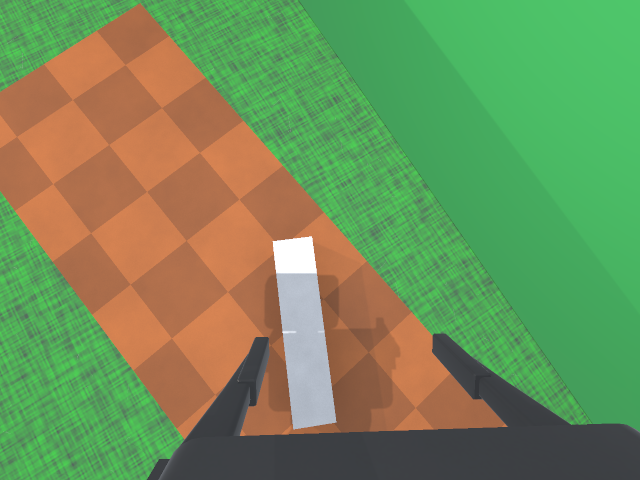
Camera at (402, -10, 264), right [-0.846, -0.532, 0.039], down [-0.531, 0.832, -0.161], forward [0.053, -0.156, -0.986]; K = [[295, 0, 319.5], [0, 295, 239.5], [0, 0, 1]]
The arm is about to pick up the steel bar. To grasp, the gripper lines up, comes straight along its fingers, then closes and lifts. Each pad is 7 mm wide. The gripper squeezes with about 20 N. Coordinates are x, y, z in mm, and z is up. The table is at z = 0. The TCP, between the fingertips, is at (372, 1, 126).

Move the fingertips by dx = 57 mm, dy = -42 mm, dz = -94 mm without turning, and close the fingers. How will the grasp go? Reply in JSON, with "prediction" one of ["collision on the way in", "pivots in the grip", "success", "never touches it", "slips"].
{"prediction": "never touches it"}
